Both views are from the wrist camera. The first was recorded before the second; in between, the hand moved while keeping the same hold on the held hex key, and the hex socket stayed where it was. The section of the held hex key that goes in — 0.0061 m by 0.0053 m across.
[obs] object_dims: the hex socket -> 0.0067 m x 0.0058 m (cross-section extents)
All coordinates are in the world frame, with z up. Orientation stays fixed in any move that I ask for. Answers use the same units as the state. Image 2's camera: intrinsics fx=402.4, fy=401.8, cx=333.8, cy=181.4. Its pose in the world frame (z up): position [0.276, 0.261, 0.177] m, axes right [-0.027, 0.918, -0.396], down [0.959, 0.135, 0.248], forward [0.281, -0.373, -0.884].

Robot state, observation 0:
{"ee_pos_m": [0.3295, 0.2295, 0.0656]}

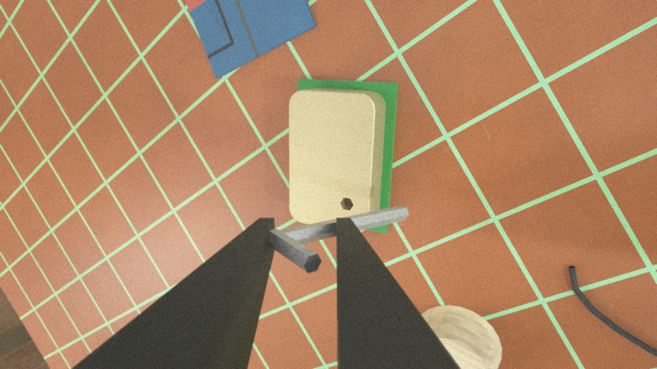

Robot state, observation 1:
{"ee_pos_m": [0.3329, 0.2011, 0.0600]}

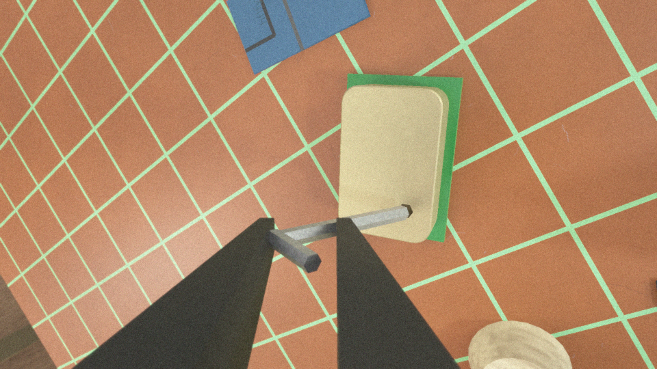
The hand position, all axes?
[0.3329, 0.2011, 0.0600]

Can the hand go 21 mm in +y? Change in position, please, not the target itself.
[0.0000, 0.0210, 0.0000]
